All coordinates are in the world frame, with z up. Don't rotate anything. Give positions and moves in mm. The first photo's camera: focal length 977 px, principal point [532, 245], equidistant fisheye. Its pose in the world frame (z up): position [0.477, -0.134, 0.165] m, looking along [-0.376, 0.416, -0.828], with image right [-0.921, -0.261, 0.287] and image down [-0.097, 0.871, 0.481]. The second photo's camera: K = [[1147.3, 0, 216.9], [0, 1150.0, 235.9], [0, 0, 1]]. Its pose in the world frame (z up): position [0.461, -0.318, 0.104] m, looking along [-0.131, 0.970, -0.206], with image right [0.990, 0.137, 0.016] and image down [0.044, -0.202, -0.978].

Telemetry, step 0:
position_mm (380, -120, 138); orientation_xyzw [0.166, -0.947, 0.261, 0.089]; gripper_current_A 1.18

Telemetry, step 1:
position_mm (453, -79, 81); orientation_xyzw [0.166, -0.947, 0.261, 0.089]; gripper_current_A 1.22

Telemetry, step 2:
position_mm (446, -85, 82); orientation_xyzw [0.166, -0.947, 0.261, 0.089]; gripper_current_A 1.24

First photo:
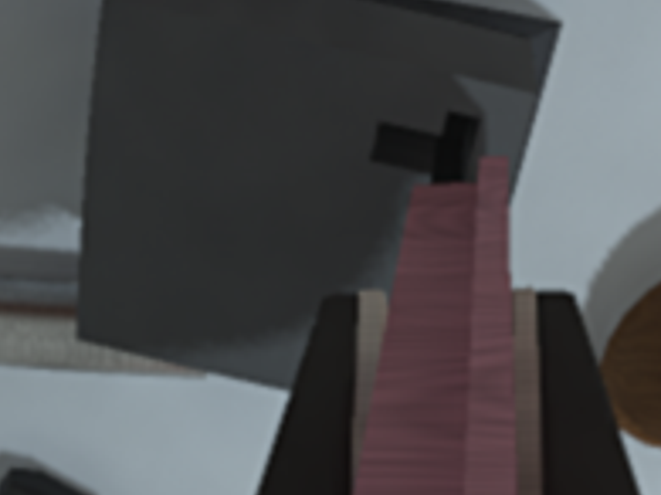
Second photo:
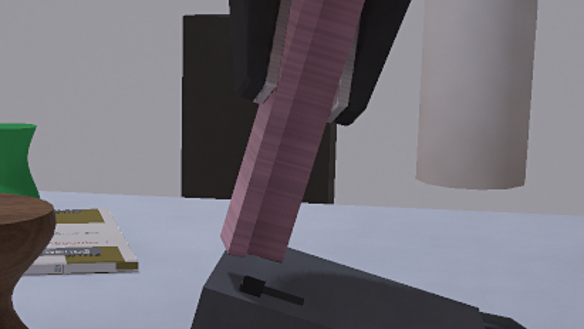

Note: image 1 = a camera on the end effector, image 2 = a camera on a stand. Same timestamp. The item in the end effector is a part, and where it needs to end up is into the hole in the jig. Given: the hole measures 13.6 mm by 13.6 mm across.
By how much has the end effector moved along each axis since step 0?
(66, 35, -56)
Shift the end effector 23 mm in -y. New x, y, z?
(446, -108, 82)
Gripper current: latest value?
1.24 A
